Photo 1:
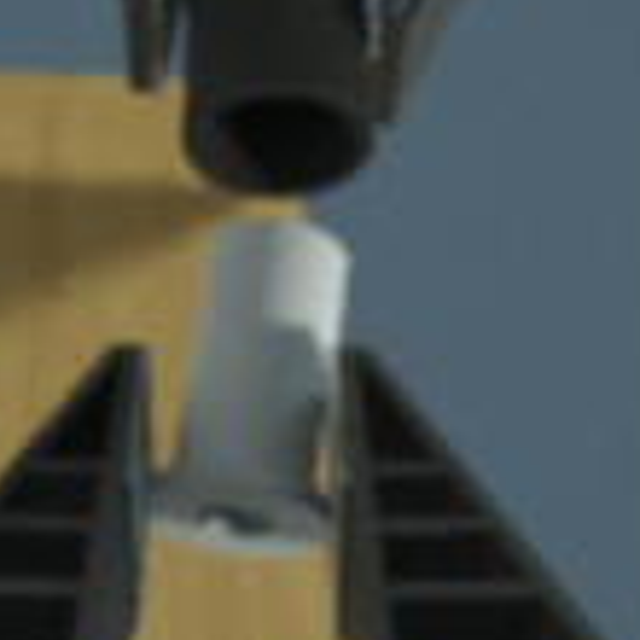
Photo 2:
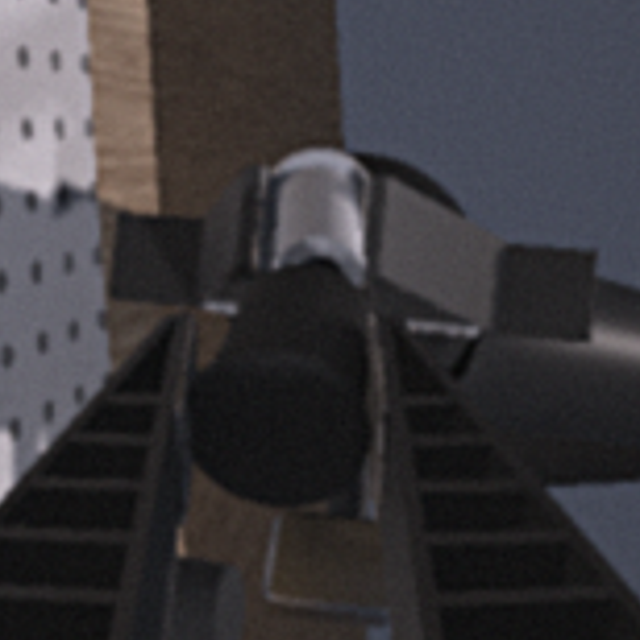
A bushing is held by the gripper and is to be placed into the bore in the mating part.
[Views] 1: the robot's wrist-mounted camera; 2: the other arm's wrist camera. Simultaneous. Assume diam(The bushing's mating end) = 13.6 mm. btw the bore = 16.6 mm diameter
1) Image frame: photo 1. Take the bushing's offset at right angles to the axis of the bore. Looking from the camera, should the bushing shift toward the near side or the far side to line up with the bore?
Near side
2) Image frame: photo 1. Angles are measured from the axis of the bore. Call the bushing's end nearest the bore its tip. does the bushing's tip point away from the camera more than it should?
no
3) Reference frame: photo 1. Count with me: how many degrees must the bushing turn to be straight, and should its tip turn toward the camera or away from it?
3 degrees, away from the camera.
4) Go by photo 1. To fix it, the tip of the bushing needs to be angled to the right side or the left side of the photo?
It needs to be angled to the left side.
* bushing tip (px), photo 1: [278, 255]
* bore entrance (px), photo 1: [278, 145]
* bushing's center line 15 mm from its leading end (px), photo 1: [257, 388]
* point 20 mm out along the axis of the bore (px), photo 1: [279, 309]
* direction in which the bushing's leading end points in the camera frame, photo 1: [0.15, -0.84, 0.52]
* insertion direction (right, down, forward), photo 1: [0.02, -0.82, 0.57]
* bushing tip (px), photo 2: [319, 276]
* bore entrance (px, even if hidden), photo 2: [307, 326]
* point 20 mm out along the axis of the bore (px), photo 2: [325, 266]
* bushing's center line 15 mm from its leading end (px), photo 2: [318, 232]
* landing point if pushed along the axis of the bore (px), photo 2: [307, 314]
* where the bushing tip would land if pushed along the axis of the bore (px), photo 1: [277, 156]
